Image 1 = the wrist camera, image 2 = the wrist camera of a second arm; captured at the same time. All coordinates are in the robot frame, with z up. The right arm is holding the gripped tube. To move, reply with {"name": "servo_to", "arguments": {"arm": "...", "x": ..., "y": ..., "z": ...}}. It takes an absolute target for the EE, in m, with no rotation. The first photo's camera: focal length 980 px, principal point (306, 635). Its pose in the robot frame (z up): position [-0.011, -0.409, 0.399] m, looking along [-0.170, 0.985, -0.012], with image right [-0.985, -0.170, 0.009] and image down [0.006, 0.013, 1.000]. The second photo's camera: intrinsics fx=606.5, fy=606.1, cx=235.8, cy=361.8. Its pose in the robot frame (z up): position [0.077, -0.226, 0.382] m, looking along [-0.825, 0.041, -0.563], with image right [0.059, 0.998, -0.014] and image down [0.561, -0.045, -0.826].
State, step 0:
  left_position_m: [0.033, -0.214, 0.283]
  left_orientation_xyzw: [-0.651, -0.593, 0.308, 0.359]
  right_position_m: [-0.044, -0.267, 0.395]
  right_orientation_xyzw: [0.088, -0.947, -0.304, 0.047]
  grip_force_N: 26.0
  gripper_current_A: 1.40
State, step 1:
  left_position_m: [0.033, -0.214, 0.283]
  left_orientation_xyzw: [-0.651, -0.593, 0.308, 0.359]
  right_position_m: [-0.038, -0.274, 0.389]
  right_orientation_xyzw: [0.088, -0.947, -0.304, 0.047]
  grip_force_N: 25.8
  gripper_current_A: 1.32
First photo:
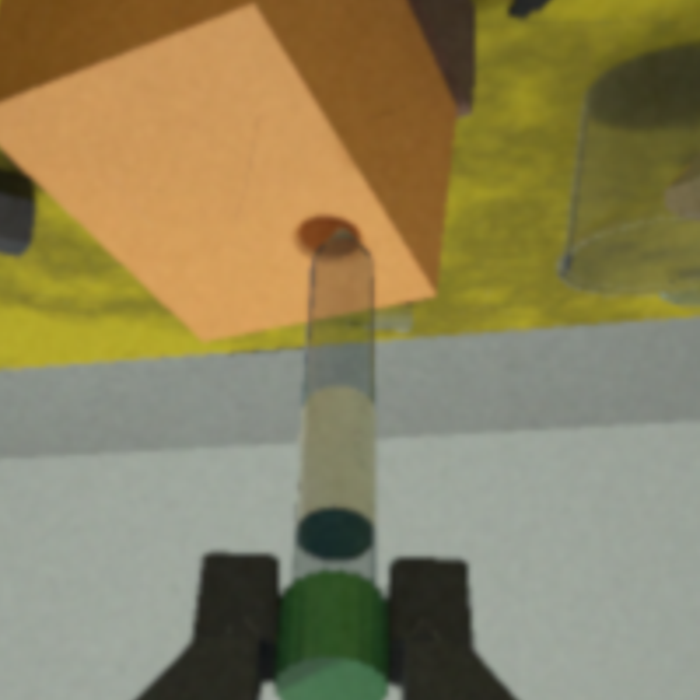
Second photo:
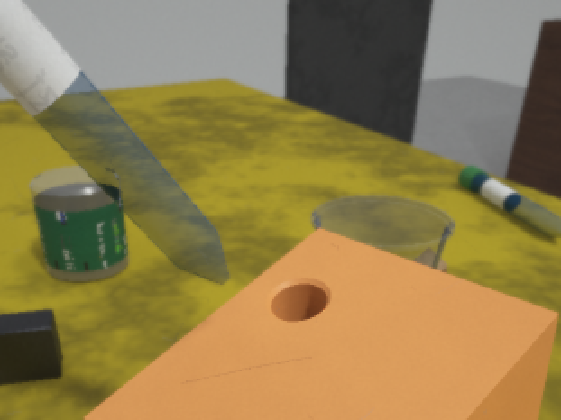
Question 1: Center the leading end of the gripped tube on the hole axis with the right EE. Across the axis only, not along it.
{"name": "servo_to", "arguments": {"arm": "right", "x": -0.037, "y": -0.259, "z": 0.392}}
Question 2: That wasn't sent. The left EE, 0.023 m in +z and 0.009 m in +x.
{"name": "servo_to", "arguments": {"arm": "left", "x": 0.042, "y": -0.214, "z": 0.306}}
